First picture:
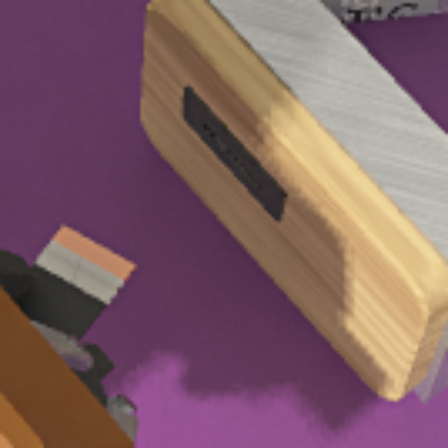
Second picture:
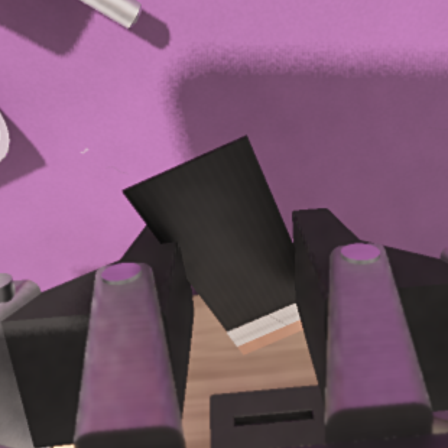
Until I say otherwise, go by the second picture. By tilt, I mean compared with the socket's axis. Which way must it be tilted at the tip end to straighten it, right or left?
left
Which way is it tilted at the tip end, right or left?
right
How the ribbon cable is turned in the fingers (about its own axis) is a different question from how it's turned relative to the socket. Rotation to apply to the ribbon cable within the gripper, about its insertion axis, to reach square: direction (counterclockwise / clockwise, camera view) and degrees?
clockwise, 11°
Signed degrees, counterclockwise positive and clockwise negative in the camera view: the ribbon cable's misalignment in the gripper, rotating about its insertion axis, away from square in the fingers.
11°
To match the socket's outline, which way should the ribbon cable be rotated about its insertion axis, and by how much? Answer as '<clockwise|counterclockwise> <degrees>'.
clockwise 11
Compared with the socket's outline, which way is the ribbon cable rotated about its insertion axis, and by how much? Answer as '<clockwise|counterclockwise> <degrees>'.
counterclockwise 11
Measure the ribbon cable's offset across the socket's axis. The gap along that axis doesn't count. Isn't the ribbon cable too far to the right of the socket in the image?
Yes
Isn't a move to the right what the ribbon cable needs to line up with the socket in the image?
No
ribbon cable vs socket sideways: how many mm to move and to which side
1.9 mm, left
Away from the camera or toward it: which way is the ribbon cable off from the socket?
away
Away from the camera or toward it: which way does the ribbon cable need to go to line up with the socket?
toward
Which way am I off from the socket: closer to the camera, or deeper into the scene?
Deeper into the scene.
